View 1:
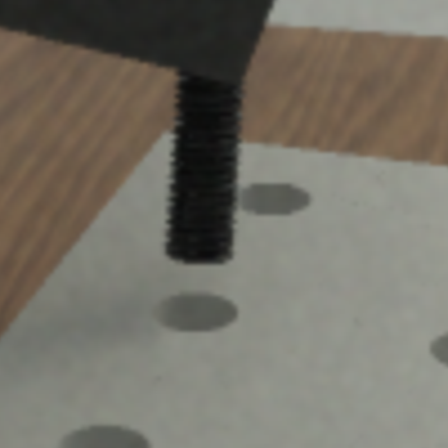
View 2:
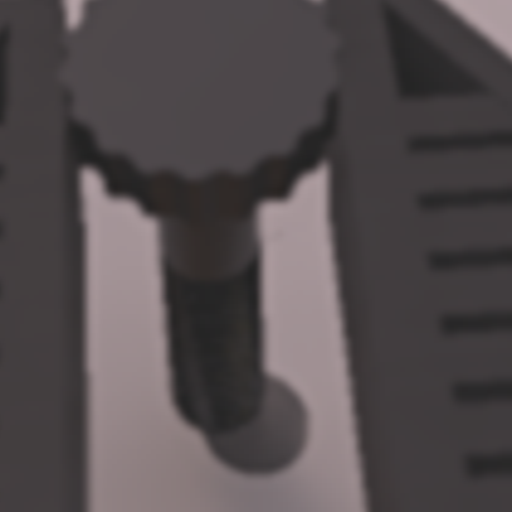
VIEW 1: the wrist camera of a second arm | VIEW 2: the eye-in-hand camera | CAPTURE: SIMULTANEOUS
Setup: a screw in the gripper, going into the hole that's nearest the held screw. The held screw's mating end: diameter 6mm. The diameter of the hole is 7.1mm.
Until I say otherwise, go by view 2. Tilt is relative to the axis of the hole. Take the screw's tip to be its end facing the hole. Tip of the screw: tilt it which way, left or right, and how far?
11° to the left
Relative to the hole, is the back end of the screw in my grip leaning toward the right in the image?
No
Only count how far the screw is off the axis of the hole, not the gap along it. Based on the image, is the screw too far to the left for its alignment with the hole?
Yes
